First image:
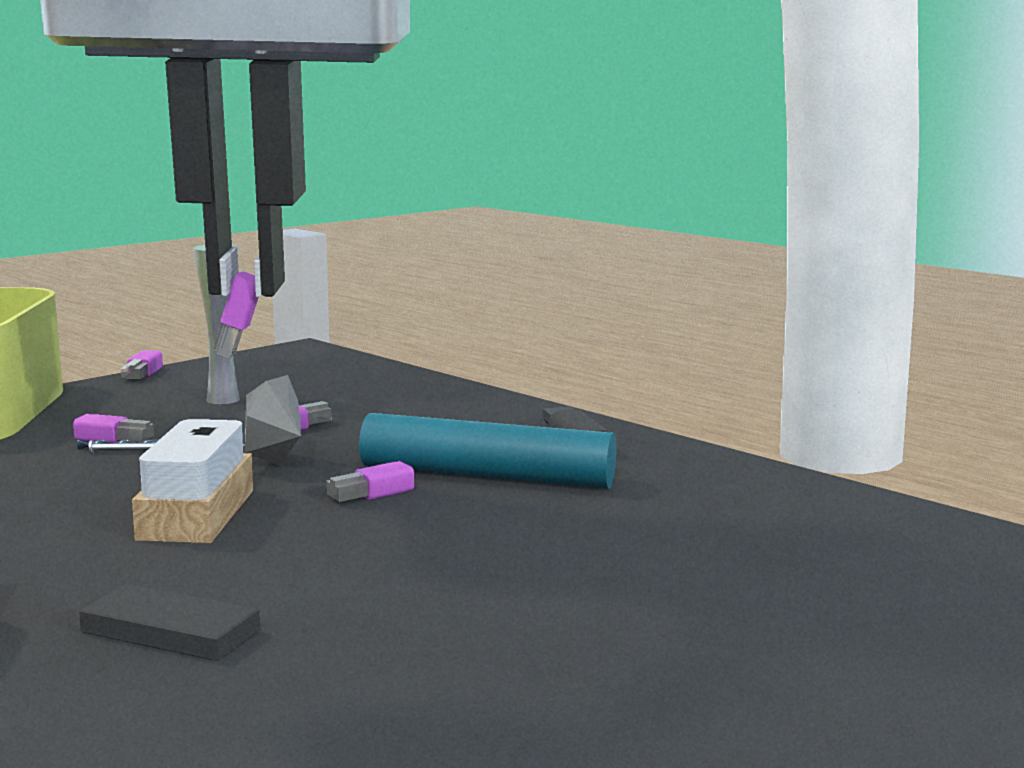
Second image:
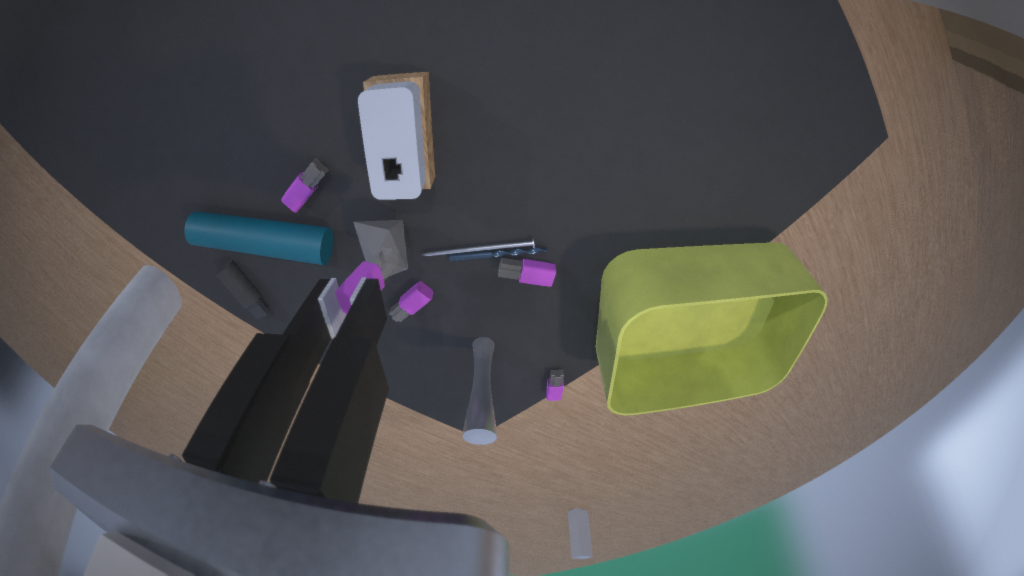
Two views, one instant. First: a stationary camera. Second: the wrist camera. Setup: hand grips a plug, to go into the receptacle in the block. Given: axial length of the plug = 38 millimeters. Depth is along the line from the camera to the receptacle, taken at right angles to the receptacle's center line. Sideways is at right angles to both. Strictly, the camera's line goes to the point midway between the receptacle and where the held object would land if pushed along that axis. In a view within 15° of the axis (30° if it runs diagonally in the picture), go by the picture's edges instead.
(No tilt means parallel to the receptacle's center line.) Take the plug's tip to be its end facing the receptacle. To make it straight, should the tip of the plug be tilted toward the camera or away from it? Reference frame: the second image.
The tip should be tilted 11° away from the camera.
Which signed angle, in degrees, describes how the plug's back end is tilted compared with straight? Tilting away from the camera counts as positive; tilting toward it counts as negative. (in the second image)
+11°
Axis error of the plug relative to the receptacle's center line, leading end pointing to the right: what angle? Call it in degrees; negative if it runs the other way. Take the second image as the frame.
16
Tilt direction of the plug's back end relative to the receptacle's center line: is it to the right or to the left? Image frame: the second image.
Left
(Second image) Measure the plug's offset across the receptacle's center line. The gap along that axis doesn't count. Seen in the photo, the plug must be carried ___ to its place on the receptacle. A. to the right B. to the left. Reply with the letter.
B
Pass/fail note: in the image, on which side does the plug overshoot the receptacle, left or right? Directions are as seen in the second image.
Right
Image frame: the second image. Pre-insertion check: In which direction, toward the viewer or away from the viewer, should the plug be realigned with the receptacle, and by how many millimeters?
Toward the viewer, 32.0 mm
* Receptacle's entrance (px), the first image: (204, 431)
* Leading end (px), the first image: (225, 354)
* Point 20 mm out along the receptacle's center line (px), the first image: (202, 387)
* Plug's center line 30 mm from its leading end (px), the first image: (244, 293)
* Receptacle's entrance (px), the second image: (390, 169)
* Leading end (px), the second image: (389, 256)
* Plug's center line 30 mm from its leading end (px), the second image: (356, 293)
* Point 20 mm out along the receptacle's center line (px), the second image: (380, 185)
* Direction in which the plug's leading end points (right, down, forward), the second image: [0.32, -0.62, 0.71]
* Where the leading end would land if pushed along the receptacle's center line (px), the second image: (400, 230)
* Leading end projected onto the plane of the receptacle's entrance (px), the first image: (228, 408)
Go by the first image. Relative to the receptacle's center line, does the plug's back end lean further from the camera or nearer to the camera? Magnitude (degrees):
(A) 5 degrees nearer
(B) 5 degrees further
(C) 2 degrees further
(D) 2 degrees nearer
A
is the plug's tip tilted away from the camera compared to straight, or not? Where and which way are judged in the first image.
yes
